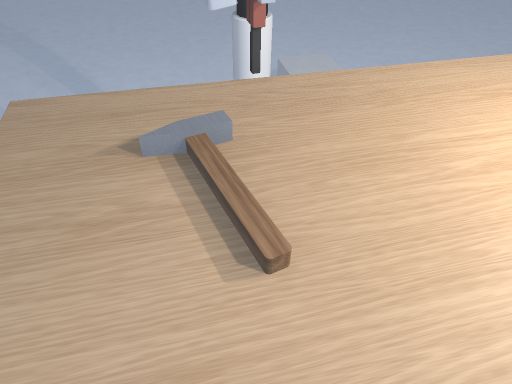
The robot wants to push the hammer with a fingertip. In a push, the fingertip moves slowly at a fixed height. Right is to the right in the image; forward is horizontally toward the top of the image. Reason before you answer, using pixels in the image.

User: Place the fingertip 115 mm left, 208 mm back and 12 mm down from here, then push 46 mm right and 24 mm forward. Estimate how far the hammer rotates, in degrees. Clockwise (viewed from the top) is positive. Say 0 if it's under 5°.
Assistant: Center of mass: (198, 138)
Path: (157, 155) to (198, 144)
Looking along the push, its line passes 2 mm right of the center of mass.
That leaves almost no lever to turn it.
Answer: 0
